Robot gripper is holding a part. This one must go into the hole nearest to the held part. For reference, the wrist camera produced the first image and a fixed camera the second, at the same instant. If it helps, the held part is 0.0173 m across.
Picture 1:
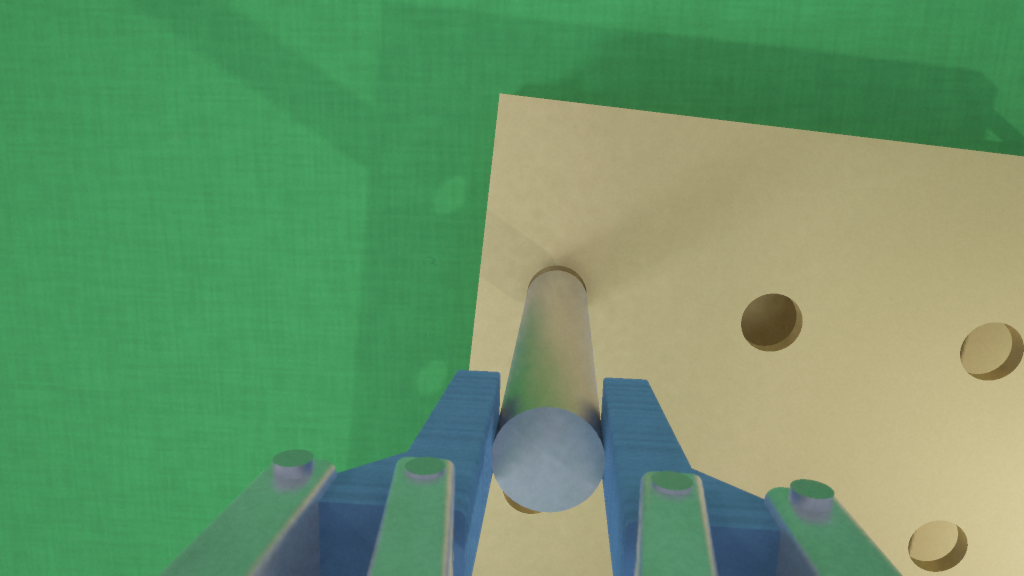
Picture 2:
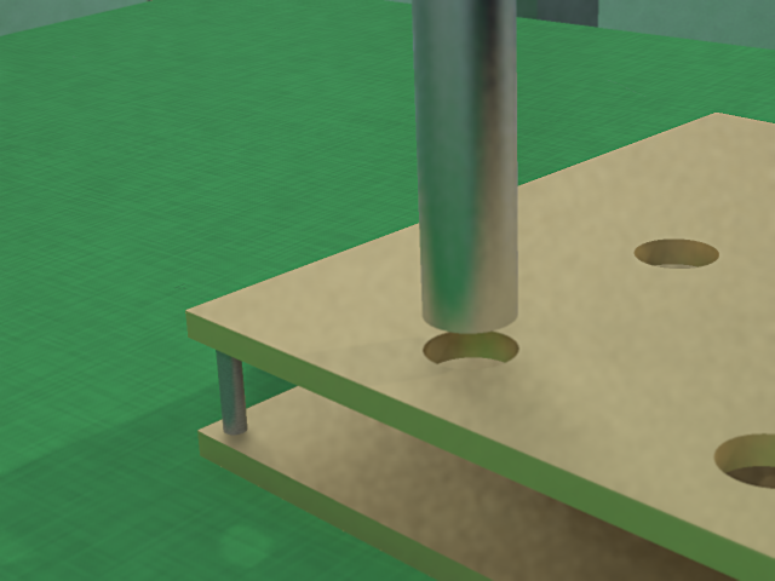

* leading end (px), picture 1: [556, 300]
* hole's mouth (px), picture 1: [556, 294]
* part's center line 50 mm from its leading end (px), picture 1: [553, 354]
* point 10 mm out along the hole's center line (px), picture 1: [556, 302]
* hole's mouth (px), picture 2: [470, 348]
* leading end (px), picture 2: [470, 313]
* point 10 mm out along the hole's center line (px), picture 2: [469, 298]
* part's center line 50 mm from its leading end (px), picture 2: [464, 39]
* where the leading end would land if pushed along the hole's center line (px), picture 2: [470, 348]
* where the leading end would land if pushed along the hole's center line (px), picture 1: [556, 294]
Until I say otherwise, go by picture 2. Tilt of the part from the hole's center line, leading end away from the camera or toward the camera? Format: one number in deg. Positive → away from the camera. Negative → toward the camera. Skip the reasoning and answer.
+0.3
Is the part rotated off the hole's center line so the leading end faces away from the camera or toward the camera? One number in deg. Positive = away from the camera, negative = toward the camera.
+0.3
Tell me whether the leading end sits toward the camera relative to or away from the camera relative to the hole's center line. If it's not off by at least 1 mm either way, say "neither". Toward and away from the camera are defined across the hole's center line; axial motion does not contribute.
neither
